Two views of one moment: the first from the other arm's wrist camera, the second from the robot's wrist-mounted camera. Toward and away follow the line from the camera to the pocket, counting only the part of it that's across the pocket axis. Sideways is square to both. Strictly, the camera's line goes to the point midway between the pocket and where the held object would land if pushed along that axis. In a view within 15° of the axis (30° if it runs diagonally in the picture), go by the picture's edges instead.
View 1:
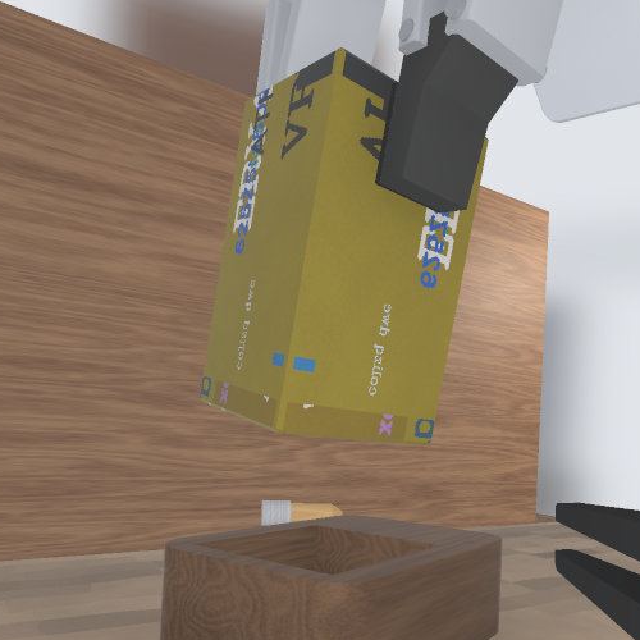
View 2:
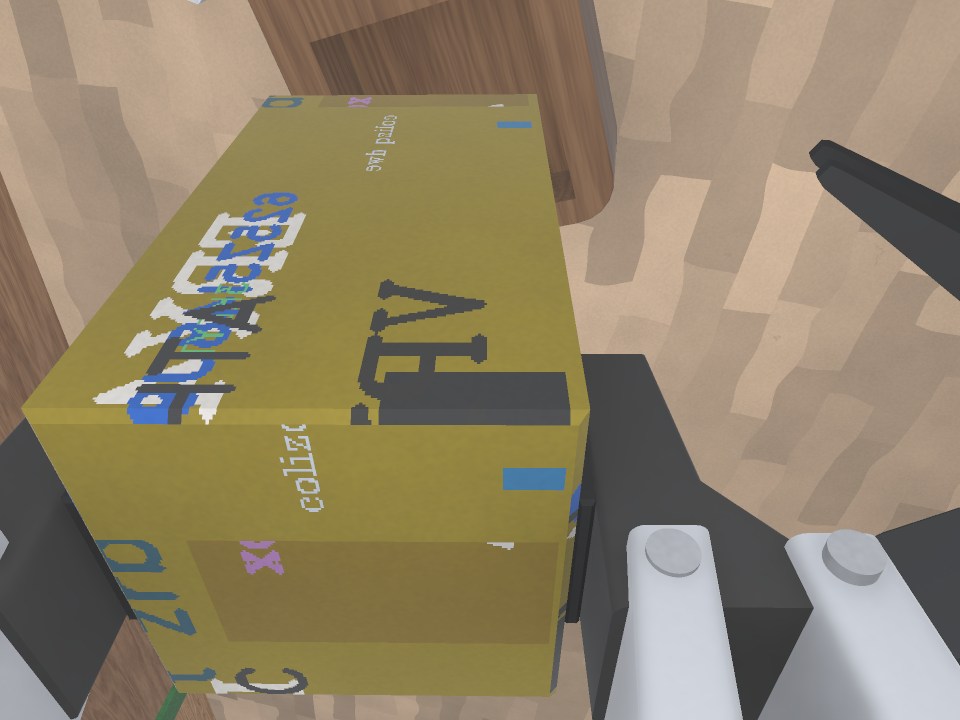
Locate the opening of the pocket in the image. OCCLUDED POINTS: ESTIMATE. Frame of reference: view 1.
x=322, y=544
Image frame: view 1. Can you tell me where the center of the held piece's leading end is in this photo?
x=313, y=423
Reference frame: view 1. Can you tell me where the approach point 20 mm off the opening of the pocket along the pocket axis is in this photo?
x=325, y=476
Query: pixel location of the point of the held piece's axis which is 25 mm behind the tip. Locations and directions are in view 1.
x=327, y=336
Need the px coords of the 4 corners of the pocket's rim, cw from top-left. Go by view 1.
x=192, y=544, x=315, y=525, x=440, y=545, x=332, y=575
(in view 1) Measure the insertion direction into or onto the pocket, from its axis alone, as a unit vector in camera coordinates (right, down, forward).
[-0.05, 1.00, -0.01]
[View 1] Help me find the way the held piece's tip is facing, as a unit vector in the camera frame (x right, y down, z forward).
[-0.18, 0.98, 0.09]
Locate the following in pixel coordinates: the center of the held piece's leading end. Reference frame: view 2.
x=412, y=214
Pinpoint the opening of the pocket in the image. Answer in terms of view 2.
x=447, y=123
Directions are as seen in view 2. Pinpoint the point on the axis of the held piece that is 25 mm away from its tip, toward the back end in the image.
x=399, y=279
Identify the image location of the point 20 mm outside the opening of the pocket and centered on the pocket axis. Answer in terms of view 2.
x=428, y=159
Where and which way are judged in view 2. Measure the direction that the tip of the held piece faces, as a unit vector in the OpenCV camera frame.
[0.01, -0.61, 0.79]
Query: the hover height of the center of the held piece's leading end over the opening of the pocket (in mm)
35.2
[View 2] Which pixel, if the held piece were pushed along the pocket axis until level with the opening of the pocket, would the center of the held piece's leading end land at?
x=448, y=144
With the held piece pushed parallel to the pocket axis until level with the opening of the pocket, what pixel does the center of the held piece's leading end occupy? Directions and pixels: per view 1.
x=306, y=546
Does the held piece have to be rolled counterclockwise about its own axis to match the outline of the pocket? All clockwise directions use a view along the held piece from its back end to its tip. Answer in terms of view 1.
Yes
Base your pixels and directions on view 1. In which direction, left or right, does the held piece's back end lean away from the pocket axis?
Right
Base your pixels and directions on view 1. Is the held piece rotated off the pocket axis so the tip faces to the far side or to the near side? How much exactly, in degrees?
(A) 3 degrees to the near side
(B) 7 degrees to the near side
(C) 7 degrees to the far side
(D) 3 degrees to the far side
C
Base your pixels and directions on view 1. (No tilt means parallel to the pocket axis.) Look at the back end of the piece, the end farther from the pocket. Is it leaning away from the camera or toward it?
Toward it
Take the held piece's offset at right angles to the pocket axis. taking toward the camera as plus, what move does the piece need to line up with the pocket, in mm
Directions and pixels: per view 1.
-2.7 mm
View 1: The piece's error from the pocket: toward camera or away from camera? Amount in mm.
Toward camera, 2.7 mm.
